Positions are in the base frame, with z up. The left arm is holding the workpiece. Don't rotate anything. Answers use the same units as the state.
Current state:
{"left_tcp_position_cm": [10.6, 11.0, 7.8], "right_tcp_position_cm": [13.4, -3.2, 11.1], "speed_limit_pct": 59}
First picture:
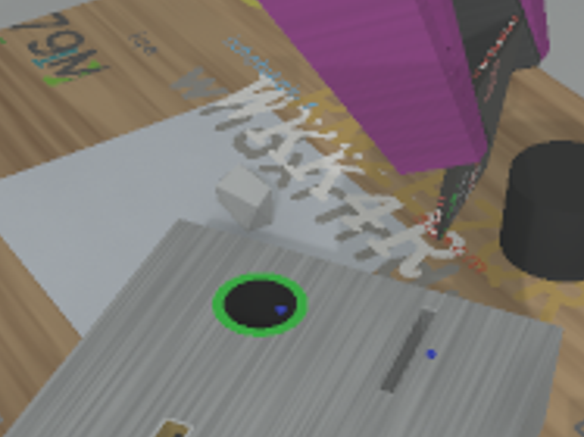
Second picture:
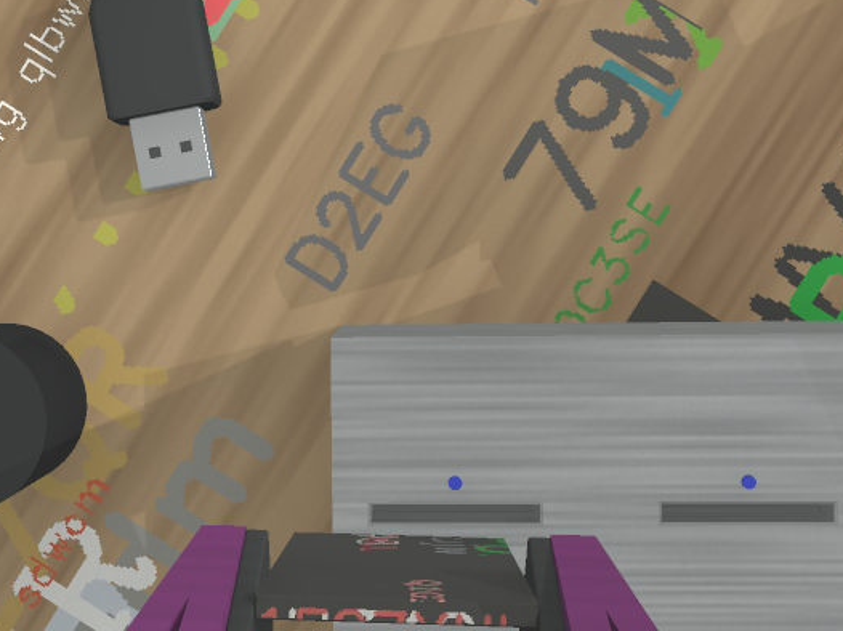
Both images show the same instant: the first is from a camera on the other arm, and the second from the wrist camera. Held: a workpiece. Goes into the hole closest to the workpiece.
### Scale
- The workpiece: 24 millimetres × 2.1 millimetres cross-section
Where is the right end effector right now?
[13.4, -3.2, 11.1]
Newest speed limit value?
59%
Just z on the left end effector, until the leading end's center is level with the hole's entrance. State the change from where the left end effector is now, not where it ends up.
[0.0, 0.0, -3.1]
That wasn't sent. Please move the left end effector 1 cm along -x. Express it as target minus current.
[-1.0, 0.0, 0.0]
